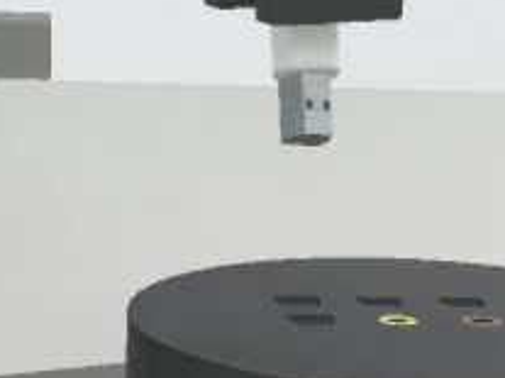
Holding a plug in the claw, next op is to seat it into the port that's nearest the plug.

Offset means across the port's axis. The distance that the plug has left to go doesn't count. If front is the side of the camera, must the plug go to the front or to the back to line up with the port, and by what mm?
To the front, 4.8 mm.
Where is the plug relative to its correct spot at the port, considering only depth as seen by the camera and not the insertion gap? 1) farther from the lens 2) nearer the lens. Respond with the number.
1
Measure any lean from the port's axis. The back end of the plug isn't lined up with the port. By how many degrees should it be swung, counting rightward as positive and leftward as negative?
+6°
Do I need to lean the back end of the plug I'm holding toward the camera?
Yes.
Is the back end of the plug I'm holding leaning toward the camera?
No.
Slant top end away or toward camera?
toward
